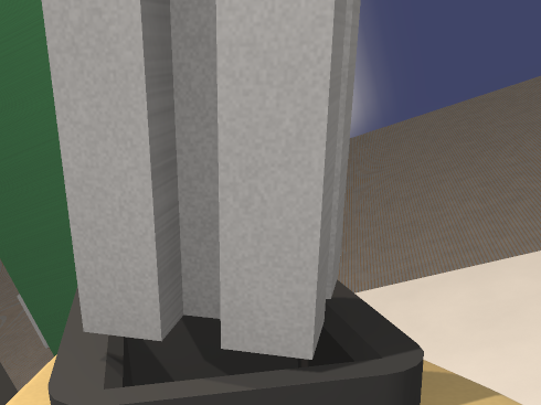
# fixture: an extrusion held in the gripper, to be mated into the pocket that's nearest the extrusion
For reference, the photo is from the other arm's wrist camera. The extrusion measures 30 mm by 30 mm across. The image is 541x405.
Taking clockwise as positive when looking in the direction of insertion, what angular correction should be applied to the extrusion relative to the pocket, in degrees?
-25°

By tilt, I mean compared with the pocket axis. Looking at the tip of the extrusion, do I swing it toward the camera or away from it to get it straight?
Toward

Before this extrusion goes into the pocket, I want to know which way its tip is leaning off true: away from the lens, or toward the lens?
Away from the lens

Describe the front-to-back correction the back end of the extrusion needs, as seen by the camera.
Leaning away from the camera

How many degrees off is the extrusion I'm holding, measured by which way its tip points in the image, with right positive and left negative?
-2°

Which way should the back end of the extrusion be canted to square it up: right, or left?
It should be canted left.

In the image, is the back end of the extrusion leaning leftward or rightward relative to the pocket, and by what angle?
Rightward, 2°
